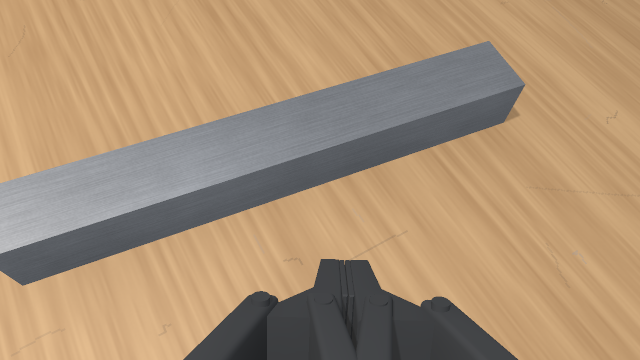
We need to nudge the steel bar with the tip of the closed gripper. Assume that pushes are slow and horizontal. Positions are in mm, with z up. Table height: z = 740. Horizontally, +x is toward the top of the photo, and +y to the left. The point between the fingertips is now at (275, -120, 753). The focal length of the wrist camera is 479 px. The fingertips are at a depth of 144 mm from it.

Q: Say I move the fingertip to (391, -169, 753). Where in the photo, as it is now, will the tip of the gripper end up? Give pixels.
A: (448, 30)

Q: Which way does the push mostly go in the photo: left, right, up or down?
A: up

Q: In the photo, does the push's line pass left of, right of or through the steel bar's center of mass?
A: Right of it

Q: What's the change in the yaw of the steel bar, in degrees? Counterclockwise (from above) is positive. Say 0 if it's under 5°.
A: 22
